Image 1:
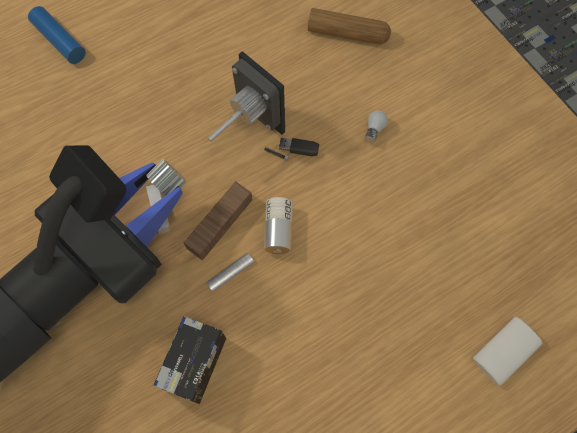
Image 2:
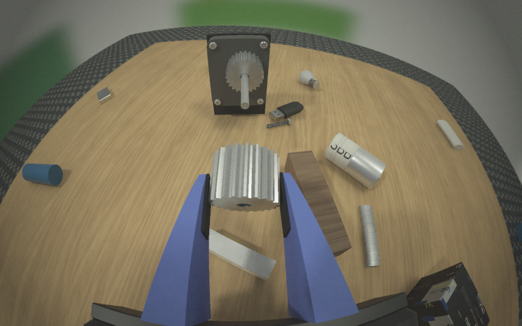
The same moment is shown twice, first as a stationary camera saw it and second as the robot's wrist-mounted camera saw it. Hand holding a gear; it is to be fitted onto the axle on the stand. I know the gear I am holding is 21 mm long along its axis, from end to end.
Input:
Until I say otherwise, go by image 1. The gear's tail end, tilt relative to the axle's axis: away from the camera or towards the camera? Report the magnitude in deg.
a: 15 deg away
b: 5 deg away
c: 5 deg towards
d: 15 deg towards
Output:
a
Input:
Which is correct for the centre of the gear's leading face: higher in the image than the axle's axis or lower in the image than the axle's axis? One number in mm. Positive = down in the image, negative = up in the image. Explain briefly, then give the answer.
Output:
Leading end at [174, 170], axle at [209, 139]
Gap along the axis ≈ 43.6 mm
Pushed straight on, it lands at [209, 139]
Its miss has a component of 0.3 px up in the image
Scale that way ≈ 1.09 px/mm
Offset = 0.3 / 1.09 = 0.3 mm
Final answer: -0.3
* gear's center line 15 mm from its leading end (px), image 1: [163, 181]
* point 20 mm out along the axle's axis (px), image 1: [193, 153]
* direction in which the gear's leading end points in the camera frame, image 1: [0.71, -0.70, -0.02]
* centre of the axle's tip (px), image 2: [244, 105]
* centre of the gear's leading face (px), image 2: [246, 159]
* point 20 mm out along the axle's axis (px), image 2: [245, 126]
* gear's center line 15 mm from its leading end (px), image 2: [244, 191]
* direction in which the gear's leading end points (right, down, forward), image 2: [0.02, -0.92, 0.40]
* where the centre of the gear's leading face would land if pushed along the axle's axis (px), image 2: [245, 104]
